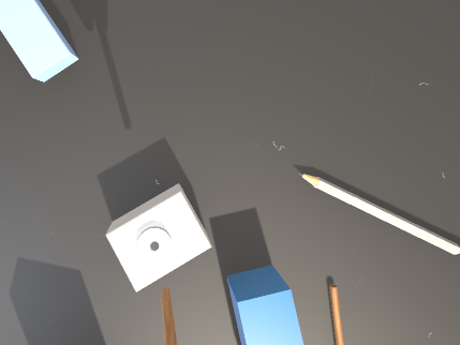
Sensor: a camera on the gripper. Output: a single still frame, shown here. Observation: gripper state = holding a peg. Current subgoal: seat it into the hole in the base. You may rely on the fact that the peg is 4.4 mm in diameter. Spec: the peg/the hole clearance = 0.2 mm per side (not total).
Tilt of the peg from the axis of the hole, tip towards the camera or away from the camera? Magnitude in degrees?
0 degrees
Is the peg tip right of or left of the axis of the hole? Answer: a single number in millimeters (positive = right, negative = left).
6.4
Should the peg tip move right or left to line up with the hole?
left
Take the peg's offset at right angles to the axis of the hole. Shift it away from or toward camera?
Toward
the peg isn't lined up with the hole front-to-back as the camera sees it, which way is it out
back, away from the camera
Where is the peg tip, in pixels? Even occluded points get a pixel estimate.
(165, 292)
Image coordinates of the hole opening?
(154, 246)
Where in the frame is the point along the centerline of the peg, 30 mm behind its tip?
(170, 336)
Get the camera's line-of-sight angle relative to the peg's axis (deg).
27 degrees
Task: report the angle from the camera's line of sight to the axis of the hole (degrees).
20 degrees
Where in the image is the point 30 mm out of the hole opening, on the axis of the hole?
(152, 271)
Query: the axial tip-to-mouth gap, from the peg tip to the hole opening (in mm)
32.6 mm
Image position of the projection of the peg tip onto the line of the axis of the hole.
(152, 273)
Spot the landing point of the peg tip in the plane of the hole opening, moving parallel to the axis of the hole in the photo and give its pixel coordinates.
(165, 261)
